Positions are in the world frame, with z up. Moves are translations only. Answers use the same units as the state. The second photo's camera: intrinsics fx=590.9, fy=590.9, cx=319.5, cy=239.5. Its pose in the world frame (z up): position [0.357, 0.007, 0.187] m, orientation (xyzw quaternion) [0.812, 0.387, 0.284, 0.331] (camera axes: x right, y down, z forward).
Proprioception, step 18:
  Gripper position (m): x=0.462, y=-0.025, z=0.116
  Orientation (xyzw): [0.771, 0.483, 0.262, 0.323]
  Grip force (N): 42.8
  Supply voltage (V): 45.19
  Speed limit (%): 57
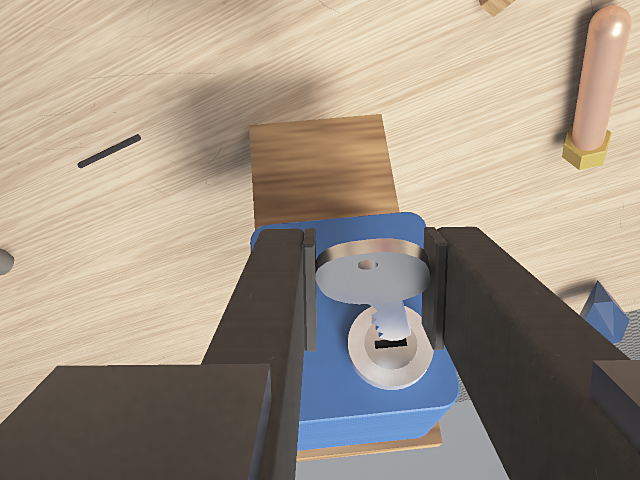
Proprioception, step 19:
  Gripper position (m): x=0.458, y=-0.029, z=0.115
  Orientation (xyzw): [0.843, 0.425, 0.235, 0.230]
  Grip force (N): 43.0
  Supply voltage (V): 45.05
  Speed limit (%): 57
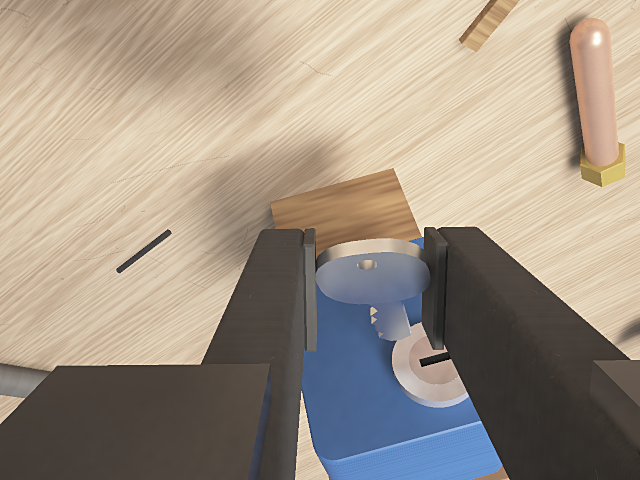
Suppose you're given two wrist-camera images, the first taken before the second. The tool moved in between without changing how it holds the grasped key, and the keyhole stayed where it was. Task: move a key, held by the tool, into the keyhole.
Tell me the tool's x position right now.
0.458 m
